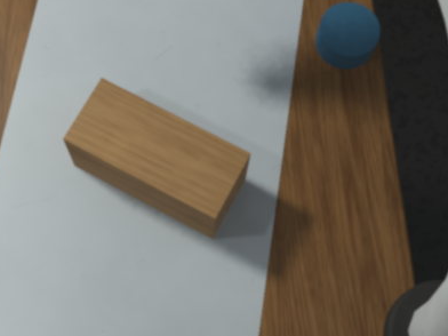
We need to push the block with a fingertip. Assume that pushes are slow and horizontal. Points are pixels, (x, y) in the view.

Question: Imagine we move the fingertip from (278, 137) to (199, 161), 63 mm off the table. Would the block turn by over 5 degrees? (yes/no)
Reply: yes
